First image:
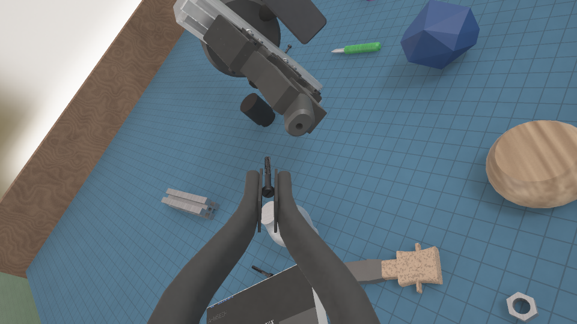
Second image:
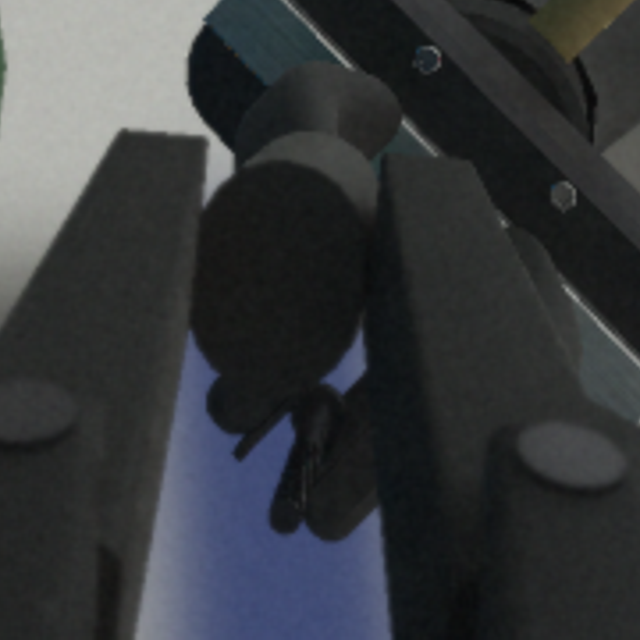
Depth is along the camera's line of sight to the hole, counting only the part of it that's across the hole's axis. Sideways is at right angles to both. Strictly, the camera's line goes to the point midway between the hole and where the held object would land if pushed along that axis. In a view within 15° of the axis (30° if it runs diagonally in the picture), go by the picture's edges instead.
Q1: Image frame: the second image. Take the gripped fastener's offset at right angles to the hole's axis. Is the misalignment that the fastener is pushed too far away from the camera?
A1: Yes
